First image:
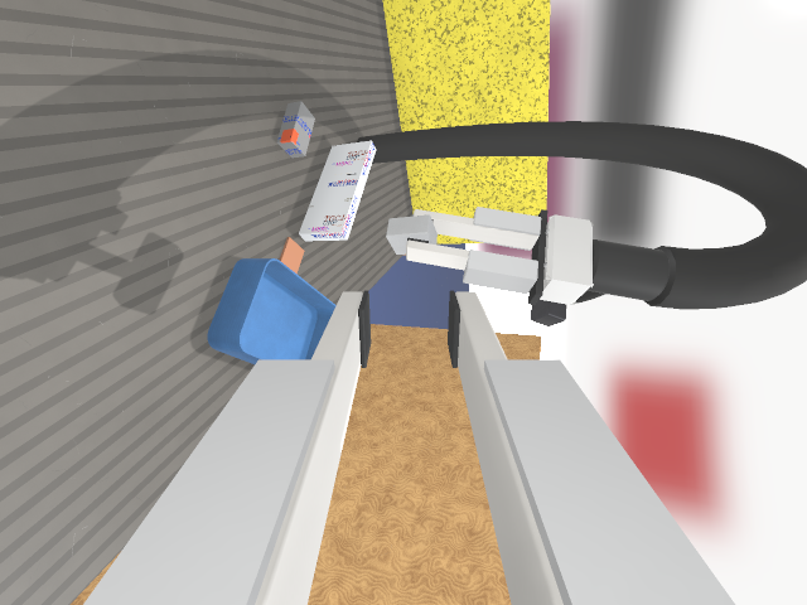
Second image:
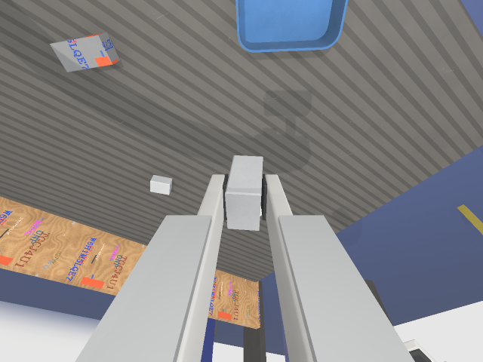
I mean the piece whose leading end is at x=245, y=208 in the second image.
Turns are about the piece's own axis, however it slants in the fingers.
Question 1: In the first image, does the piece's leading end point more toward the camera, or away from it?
Toward
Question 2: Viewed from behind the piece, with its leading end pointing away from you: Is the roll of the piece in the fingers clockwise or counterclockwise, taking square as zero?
Clockwise
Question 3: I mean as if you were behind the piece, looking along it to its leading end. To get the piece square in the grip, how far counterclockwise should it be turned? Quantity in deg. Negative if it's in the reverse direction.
5
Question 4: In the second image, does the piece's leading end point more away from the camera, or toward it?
Away
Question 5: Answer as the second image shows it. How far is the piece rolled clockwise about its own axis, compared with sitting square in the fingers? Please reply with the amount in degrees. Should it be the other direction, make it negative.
5
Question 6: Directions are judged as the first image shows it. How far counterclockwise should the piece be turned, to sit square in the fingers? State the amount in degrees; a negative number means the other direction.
-5
